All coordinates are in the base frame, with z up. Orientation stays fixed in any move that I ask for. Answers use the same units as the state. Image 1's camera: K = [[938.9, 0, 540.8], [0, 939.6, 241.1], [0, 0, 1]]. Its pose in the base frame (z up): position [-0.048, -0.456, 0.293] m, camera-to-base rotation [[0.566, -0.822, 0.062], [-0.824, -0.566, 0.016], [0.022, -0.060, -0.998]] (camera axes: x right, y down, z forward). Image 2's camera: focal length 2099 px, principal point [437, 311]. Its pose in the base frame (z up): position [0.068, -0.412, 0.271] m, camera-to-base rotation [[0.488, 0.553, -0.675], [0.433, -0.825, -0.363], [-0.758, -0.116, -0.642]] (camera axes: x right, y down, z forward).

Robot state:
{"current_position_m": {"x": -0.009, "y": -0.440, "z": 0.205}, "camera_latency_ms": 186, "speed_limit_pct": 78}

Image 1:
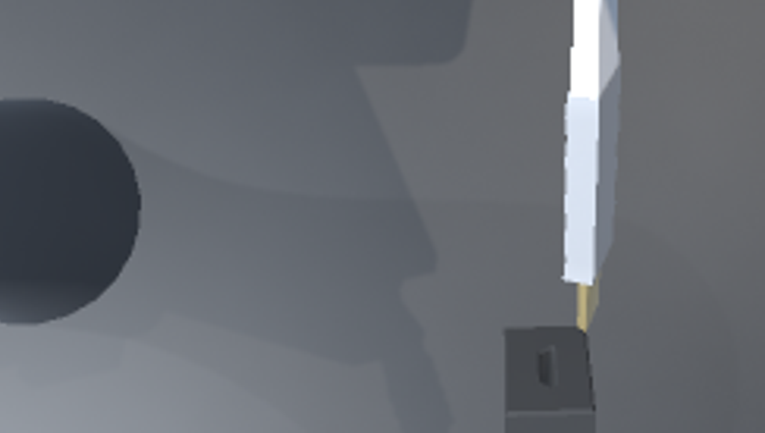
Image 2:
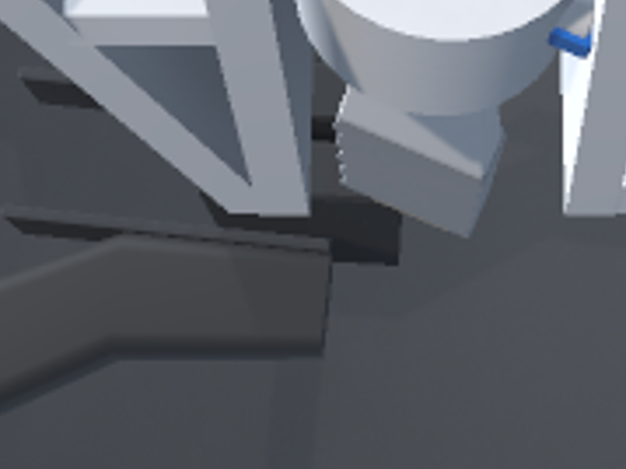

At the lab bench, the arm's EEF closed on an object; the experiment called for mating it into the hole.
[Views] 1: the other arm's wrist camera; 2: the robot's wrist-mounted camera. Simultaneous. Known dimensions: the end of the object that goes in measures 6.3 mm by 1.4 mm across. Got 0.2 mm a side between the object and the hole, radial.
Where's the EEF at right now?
{"x": -0.009, "y": -0.440, "z": 0.205}
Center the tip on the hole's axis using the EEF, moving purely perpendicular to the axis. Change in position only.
{"x": -0.008, "y": 0.001, "z": 0.007}
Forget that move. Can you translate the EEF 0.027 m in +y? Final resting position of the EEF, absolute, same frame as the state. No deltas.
{"x": -0.009, "y": -0.413, "z": 0.205}
